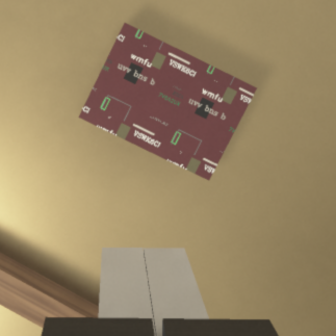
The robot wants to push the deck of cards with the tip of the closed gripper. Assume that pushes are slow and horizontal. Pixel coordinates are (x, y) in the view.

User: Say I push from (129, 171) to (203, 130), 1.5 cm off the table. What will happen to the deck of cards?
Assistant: It slides, and turns counterclockwise by about 35° (seen from above).
